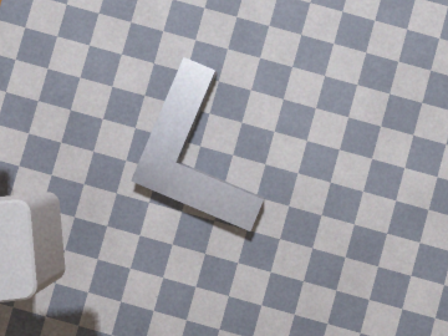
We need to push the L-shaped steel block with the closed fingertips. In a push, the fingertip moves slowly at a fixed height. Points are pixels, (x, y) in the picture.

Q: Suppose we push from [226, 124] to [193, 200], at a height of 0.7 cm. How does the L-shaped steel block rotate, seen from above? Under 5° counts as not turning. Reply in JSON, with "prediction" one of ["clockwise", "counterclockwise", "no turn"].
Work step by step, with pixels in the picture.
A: In the picture, it goes mostly down.
The center of mass is at [191, 154].
The push's line passes right of the center of mass.
Pushing down, right of the center of mass, turns it clockwise.
Answer: {"prediction": "clockwise"}
